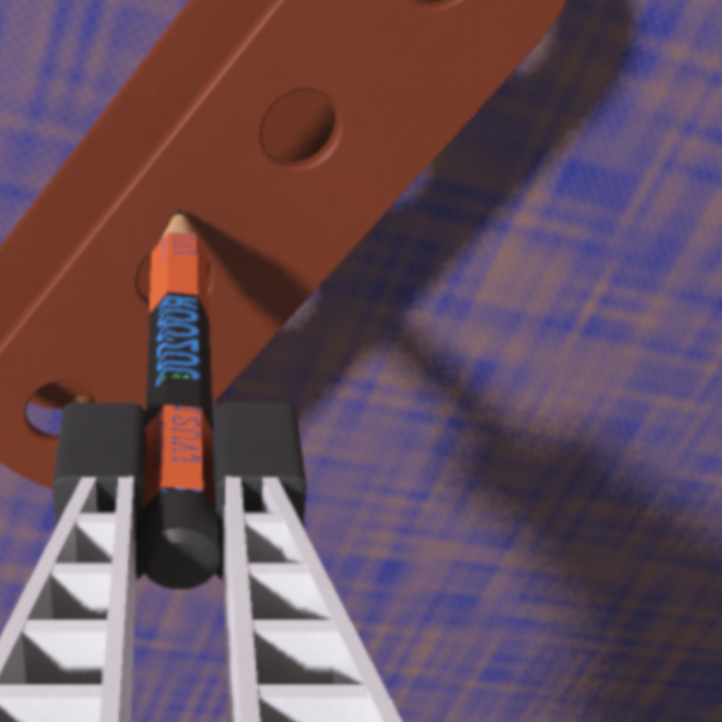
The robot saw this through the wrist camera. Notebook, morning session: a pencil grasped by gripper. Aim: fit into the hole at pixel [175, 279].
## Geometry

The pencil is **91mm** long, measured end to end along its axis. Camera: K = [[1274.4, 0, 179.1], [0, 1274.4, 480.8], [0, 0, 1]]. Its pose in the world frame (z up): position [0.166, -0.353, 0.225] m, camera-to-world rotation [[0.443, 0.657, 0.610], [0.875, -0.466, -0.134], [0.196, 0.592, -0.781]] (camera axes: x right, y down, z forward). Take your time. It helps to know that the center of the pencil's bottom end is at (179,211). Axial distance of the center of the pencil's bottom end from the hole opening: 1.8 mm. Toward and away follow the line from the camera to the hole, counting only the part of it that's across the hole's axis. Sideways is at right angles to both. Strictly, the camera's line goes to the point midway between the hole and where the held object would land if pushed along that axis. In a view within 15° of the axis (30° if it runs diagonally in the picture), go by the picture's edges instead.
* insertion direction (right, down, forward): [-0.20, -0.59, 0.78]
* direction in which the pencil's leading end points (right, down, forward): [0.00, -0.59, 0.81]
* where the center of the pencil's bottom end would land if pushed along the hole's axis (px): (177,207)
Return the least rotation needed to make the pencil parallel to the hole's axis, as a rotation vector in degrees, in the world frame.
[-10, 6, 0]
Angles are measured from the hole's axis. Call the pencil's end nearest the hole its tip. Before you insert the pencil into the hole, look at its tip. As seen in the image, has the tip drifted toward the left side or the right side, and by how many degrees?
The right side, 10 degrees
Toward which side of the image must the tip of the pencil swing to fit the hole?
Left
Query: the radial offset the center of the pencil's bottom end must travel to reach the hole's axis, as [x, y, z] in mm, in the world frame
[11.8, -6.4, 0.0]
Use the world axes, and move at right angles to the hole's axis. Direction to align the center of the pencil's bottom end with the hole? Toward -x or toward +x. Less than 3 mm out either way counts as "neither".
+x
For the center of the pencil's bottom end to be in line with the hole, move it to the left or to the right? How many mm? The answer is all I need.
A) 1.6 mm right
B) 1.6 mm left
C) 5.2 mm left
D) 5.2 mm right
C
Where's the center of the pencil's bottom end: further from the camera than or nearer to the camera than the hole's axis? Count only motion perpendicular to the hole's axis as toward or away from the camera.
nearer
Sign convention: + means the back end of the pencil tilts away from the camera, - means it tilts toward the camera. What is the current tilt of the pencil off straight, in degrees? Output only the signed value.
-5
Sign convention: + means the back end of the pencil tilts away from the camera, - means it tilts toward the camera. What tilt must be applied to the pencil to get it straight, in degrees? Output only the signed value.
+5
